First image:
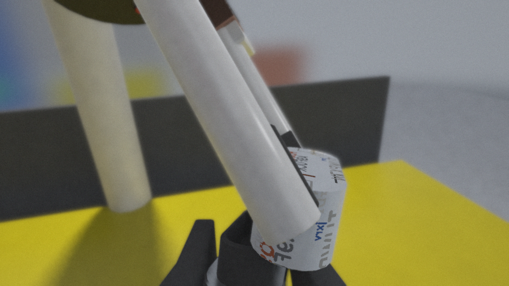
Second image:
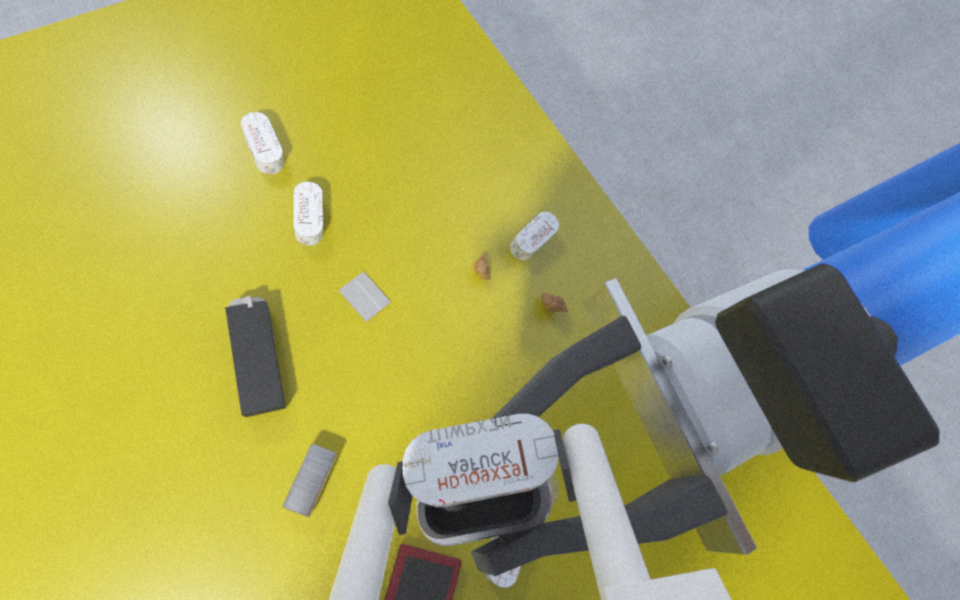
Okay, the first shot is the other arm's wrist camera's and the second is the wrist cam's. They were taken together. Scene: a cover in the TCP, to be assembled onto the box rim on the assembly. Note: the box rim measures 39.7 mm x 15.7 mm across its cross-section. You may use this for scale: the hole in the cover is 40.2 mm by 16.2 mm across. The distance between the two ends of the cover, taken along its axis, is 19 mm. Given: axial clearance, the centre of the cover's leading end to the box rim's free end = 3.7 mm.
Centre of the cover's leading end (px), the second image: [481, 464]
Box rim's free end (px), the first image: [257, 224]
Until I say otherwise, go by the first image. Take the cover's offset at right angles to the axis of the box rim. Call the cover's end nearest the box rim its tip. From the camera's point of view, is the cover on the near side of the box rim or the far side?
The near side.
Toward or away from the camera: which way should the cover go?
Away from the camera
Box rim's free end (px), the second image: [478, 505]
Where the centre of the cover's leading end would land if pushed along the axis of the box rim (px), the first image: [293, 235]
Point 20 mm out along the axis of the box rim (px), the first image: [264, 162]
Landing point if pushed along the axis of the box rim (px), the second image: [483, 464]
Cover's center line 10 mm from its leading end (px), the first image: [300, 191]
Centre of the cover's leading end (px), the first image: [294, 223]
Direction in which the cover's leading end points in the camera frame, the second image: [0.01, 0.37, 0.93]
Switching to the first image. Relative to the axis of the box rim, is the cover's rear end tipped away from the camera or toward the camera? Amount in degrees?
Toward, 9°
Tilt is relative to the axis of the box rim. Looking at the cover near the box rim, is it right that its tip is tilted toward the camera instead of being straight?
No
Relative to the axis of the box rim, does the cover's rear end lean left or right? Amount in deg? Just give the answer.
Right, 3°
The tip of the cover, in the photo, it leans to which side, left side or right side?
left
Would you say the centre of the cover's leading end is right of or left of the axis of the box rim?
Right
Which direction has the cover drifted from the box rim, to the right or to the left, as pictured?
It has drifted to the right.
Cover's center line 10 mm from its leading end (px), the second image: [481, 461]
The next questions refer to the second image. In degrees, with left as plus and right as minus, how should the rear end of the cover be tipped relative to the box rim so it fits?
+8°
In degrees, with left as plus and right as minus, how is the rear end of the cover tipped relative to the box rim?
-8°
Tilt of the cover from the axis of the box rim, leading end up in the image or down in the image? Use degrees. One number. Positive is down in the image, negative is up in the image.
5
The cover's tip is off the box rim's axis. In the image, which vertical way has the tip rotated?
Down
